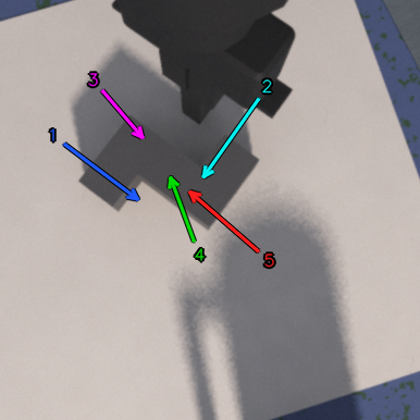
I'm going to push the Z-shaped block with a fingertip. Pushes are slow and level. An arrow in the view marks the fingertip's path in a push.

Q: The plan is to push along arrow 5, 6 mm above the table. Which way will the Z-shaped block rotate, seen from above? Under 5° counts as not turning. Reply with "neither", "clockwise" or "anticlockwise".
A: neither
